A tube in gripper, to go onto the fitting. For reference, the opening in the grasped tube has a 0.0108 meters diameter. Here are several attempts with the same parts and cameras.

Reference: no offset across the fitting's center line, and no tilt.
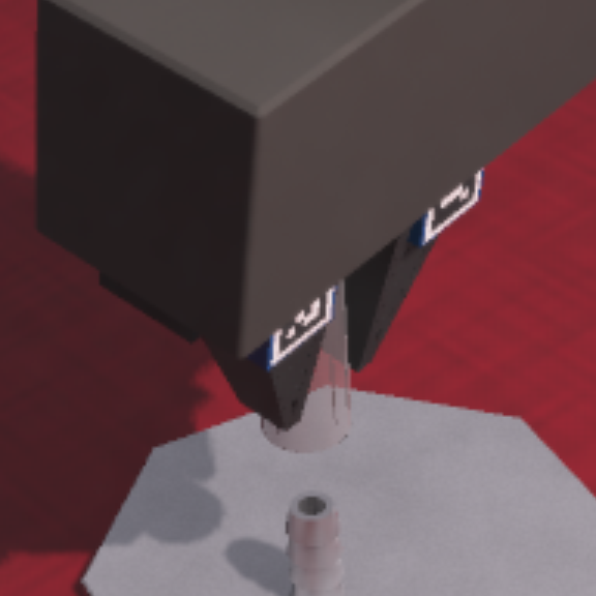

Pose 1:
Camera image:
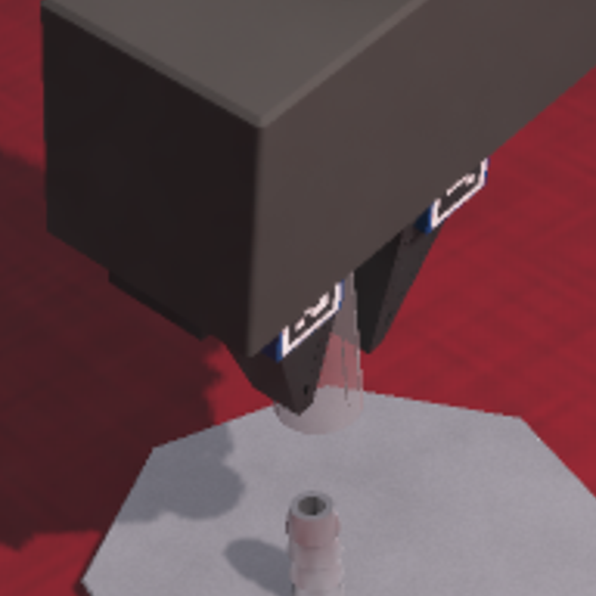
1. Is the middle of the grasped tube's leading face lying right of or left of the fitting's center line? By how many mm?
right, 3 mm

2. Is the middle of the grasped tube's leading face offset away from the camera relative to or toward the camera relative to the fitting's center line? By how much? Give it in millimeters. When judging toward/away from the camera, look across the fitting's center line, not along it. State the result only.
away, 8 mm

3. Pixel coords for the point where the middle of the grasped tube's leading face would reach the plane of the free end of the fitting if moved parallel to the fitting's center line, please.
[323, 477]

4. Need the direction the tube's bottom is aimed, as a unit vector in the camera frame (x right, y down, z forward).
[0.18, 0.78, 0.61]

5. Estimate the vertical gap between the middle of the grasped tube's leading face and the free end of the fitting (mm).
18 mm

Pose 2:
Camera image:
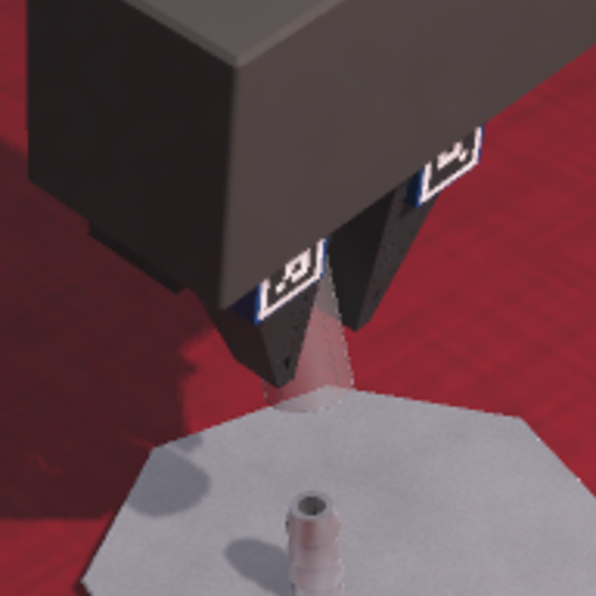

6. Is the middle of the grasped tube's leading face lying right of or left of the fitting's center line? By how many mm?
right, 1 mm

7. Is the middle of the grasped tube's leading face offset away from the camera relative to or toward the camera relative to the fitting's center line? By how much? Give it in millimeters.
away, 4 mm

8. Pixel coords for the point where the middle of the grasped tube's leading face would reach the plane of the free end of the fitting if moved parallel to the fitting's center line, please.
[316, 492]

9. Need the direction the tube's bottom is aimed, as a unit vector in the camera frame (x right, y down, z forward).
[0.26, 0.89, 0.38]

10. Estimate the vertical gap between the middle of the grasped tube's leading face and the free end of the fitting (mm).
25 mm

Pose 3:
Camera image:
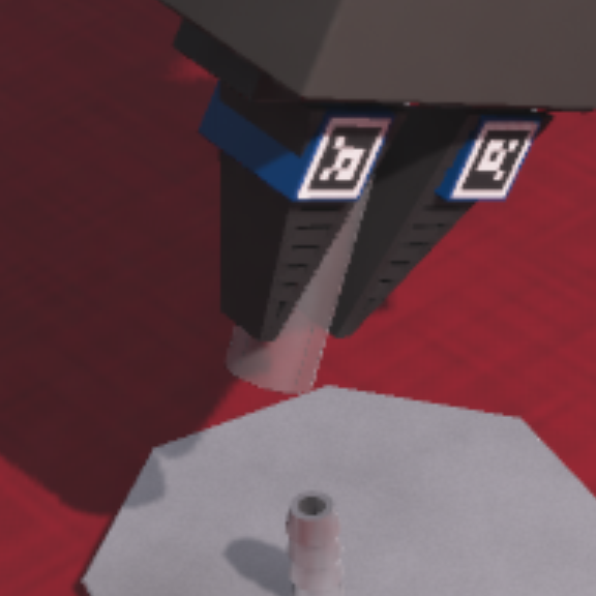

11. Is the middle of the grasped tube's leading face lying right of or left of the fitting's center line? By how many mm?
left, 6 mm

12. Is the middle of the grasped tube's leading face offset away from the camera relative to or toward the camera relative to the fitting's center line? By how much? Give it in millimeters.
away, 3 mm

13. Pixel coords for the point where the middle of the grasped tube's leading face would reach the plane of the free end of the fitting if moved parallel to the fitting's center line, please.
[277, 496]

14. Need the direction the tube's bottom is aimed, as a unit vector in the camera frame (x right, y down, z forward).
[-0.22, 0.93, 0.29]

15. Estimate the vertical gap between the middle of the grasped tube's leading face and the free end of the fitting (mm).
29 mm

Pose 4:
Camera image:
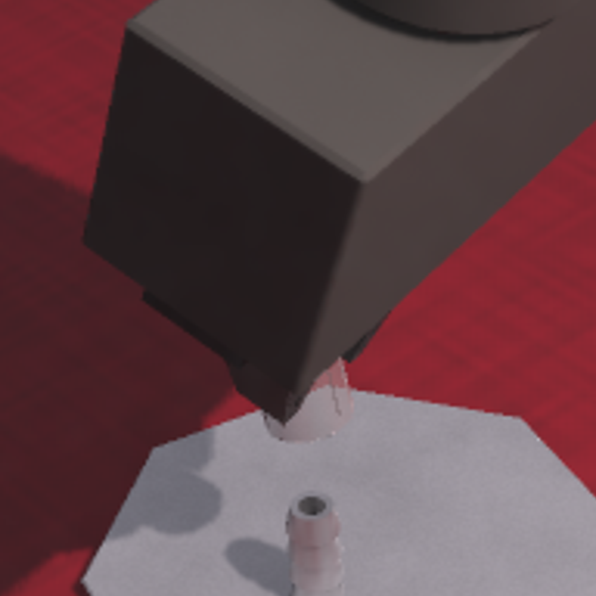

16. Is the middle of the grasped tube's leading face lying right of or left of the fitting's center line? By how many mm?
right, 1 mm

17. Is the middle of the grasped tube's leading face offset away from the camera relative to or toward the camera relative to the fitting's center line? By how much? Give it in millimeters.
away, 2 mm

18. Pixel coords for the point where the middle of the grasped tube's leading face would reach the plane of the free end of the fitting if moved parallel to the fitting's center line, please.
[315, 498]

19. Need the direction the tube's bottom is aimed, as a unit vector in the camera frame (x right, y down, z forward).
[0.30, 0.83, 0.47]

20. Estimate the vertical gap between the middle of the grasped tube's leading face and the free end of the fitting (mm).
20 mm

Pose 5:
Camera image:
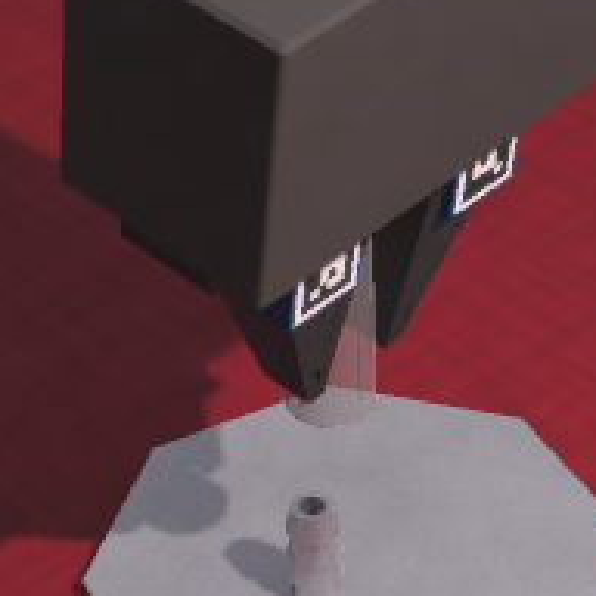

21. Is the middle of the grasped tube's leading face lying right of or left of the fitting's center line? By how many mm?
right, 5 mm

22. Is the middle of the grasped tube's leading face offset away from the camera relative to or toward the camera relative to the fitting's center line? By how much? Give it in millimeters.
toward, 1 mm

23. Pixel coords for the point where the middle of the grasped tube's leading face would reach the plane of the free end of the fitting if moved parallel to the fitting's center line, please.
[336, 509]

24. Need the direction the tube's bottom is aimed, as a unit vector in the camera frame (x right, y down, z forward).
[0.13, 0.82, 0.56]

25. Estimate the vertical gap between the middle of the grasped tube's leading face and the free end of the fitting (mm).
26 mm

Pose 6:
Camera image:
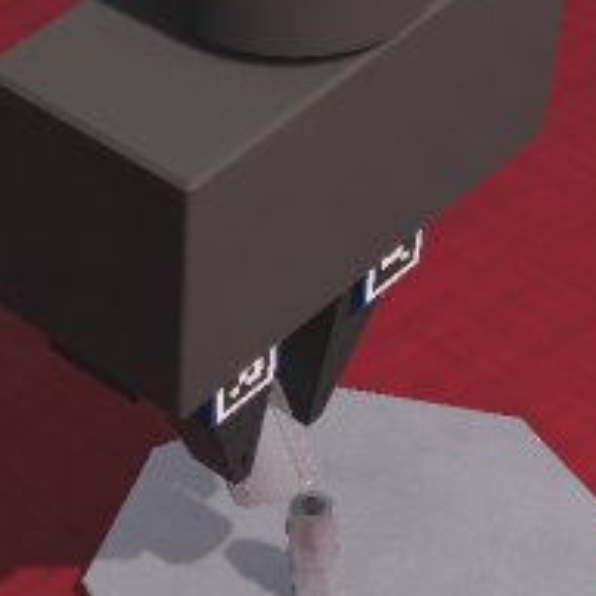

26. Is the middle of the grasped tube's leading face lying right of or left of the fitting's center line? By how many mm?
left, 7 mm

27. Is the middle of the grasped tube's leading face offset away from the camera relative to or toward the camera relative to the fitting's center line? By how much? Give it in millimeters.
away, 2 mm

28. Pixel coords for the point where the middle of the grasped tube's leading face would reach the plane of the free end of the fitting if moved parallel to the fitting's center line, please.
[275, 501]

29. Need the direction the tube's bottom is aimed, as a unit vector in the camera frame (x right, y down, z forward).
[0.40, 0.89, 0.20]

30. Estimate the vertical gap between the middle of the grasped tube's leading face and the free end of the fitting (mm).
4 mm

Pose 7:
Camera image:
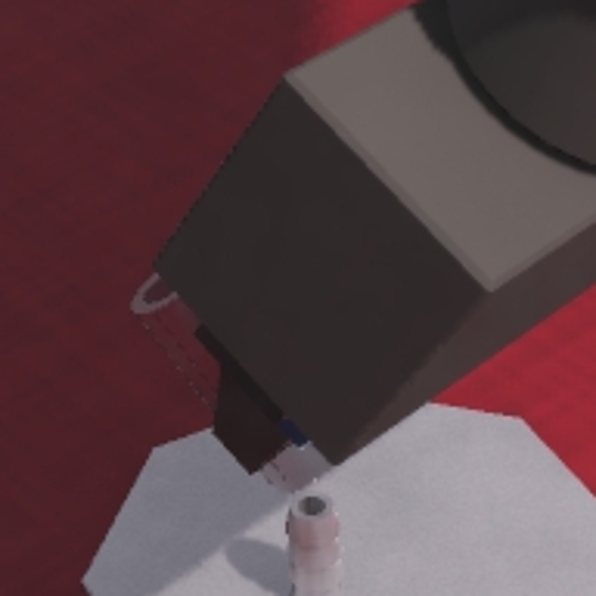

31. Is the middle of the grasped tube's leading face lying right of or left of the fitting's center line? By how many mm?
0 mm

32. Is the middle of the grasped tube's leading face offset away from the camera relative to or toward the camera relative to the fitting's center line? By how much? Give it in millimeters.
0 mm

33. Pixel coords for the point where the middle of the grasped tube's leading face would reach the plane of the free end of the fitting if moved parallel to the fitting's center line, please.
[311, 505]

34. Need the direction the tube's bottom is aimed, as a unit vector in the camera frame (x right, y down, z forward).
[0.61, 0.74, 0.27]

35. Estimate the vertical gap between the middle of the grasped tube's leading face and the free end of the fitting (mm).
11 mm
